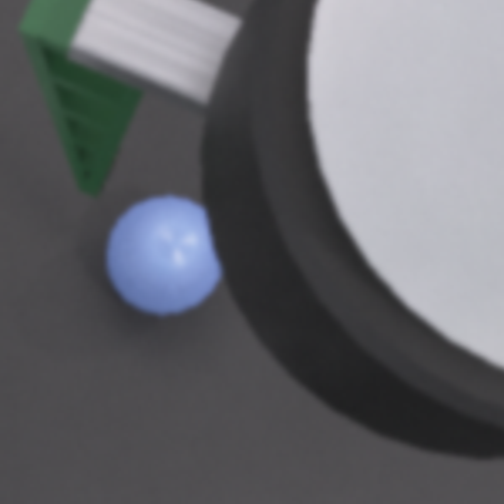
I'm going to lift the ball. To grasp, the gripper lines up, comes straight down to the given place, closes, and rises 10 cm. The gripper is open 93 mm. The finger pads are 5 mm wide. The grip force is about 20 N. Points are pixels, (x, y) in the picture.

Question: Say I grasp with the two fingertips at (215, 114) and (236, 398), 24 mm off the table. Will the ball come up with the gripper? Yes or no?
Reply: No
